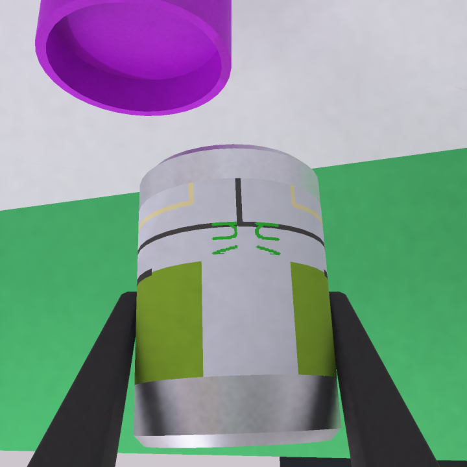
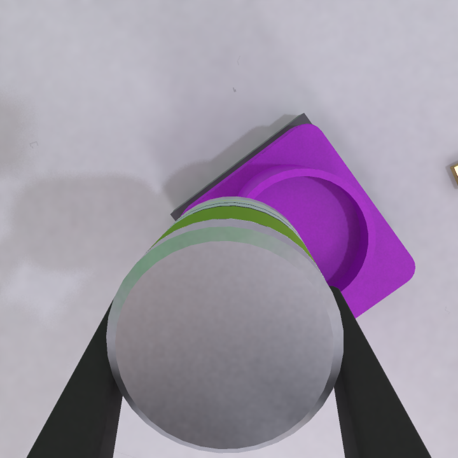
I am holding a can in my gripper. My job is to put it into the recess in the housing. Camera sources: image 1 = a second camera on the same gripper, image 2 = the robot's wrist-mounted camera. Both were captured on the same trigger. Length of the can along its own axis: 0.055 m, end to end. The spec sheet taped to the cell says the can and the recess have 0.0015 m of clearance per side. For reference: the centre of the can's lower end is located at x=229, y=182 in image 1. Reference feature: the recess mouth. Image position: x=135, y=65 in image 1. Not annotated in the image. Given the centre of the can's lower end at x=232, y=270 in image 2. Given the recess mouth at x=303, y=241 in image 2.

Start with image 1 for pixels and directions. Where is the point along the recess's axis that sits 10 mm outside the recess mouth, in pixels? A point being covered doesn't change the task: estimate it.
x=133, y=99

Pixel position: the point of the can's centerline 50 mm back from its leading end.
x=237, y=415

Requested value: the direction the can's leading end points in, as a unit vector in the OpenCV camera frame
[-0.03, -0.94, 0.33]

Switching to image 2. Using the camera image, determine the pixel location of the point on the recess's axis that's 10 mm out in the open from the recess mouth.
x=307, y=247

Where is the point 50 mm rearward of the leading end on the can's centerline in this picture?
x=224, y=337

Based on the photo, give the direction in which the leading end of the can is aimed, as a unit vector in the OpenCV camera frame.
[0.03, -0.16, 0.99]

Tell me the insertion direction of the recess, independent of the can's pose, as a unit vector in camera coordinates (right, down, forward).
[0.00, -0.15, 0.99]

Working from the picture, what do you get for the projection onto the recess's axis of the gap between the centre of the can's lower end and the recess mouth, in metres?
0.0329 m

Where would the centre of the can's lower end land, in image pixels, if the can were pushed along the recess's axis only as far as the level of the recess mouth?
x=232, y=247

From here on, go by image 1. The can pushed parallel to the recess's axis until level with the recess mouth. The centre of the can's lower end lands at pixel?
x=229, y=60

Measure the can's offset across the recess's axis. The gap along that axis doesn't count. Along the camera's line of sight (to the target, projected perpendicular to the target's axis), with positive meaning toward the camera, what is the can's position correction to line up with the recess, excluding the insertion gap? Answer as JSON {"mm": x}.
{"mm": -4.5}

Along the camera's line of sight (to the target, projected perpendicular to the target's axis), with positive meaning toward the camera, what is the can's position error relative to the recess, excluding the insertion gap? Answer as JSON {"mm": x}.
{"mm": 4.5}

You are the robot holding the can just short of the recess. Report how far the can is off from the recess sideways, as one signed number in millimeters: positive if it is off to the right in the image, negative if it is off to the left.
+23.0 mm

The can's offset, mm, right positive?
23.0 mm

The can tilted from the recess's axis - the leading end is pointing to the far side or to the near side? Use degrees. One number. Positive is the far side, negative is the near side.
0

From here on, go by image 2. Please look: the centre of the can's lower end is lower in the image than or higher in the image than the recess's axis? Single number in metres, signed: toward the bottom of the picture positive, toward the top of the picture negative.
+0.0018

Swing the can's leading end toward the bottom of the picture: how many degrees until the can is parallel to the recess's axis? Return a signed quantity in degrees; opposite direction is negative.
0
